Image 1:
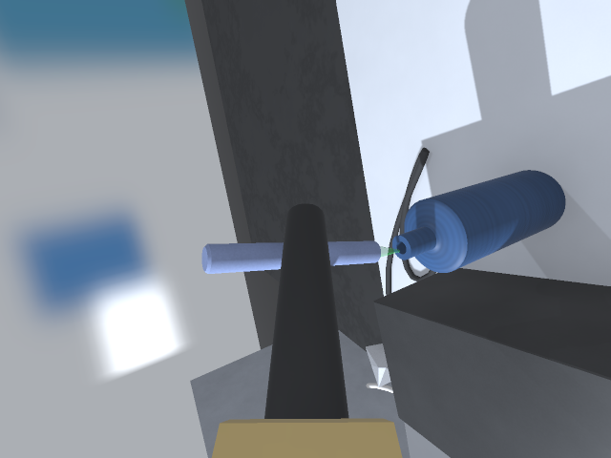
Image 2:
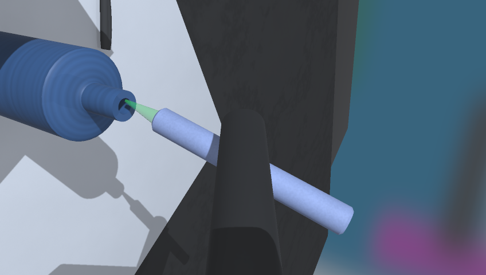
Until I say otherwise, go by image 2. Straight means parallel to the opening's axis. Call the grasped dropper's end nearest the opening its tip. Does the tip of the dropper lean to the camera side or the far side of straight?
It leans to the camera side, by 10°.

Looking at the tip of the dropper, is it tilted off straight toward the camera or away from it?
Toward

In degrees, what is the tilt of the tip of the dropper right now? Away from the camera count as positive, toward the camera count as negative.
-10°

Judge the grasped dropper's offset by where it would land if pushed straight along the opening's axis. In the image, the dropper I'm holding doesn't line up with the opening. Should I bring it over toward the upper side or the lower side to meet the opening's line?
lower

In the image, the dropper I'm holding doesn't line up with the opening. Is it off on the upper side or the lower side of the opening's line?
upper

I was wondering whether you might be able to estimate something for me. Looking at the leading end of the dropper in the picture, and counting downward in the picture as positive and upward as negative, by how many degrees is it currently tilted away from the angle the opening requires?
-12°

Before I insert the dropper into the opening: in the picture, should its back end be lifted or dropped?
Lifted

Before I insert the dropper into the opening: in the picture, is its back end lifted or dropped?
Dropped
